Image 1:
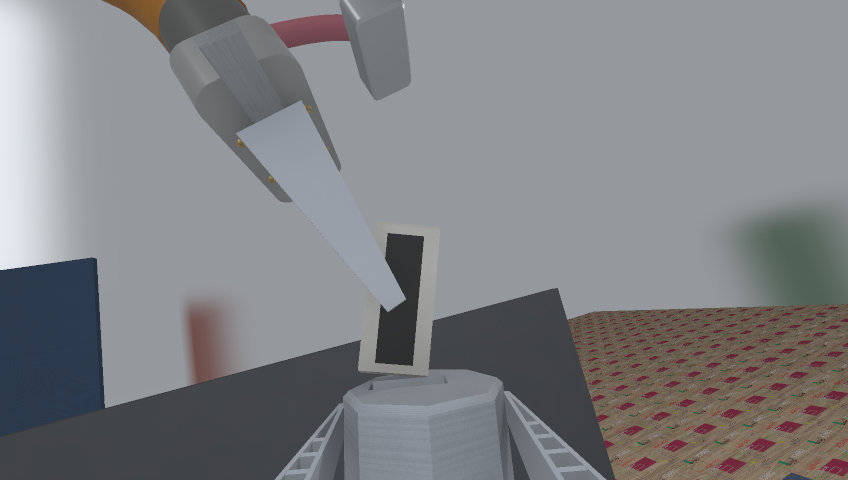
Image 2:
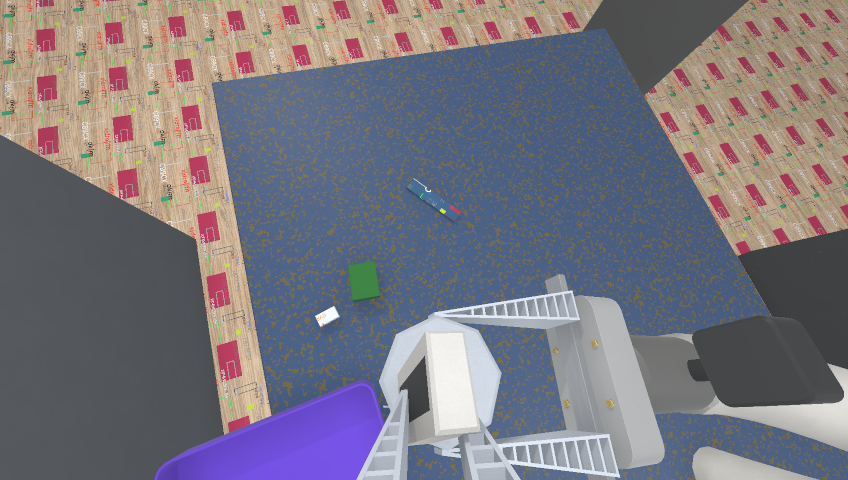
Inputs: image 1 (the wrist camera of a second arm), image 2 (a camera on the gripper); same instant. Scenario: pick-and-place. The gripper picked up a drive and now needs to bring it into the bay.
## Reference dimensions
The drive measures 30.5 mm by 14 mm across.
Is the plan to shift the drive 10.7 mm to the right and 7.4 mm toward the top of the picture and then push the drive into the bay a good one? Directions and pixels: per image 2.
Not yet. Tilt the drive's tail end 7 degrees to the left and 9 degrees toward the bottom of the picture, pivoting on its tip. Then make that move, and slide it straight in.

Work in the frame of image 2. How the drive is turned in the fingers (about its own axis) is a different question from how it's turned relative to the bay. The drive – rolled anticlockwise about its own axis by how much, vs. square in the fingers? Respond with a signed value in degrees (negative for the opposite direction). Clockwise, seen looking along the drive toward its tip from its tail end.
2
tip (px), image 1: (393, 370)
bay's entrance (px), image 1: (408, 382)
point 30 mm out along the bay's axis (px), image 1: (404, 309)
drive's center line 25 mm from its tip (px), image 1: (398, 315)
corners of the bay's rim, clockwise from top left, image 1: (372, 381), (444, 375), (448, 383), (368, 390)
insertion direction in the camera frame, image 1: [0.07, 0.98, -0.21]
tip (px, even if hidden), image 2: (412, 407)
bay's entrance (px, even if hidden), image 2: (433, 391)
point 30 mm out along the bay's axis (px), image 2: (442, 390)
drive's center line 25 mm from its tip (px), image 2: (423, 399)
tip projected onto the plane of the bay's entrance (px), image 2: (412, 407)
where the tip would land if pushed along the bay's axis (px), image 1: (394, 378)
